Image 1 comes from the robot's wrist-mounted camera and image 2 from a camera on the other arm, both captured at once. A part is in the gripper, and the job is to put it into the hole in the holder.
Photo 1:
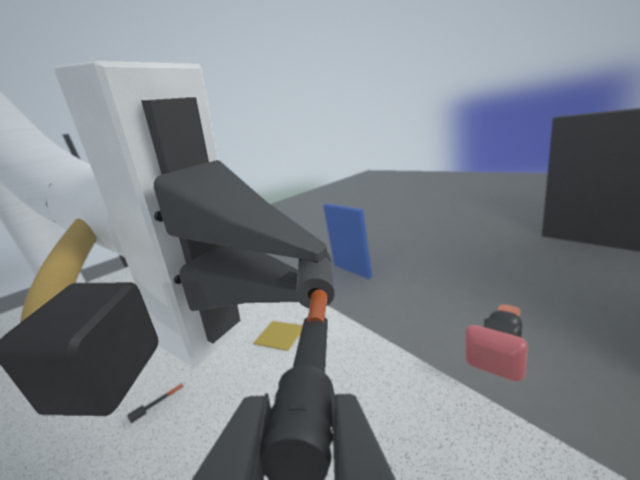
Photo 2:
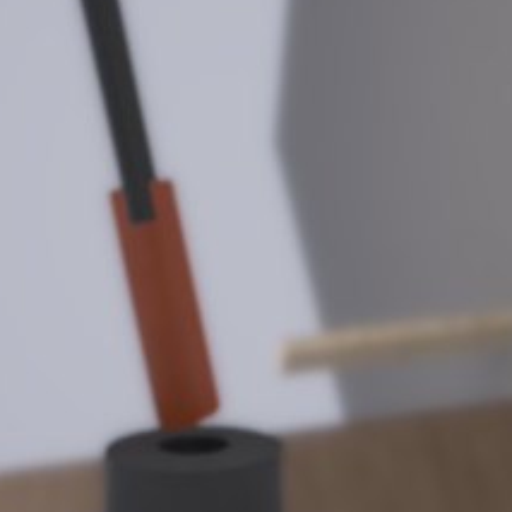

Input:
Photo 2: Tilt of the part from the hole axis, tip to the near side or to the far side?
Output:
Far side
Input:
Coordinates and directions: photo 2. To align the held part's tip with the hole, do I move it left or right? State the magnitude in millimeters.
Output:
0.3 mm right
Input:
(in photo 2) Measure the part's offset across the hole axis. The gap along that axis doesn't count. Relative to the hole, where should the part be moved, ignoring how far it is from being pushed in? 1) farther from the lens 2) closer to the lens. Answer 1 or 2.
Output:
2
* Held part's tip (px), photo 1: [319, 296]
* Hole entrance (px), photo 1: [315, 294]
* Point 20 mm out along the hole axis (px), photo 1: [315, 335]
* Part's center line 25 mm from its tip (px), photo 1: [313, 337]
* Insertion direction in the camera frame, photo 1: [-0.02, -0.46, 0.89]
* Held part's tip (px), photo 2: [189, 416]
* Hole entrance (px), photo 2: [193, 444]
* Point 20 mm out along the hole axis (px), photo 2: [193, 189]
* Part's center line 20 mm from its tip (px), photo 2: [137, 172]
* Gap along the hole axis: 1.9 mm
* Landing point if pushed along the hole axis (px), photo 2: [189, 439]
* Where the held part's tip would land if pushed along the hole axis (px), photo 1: [319, 293]
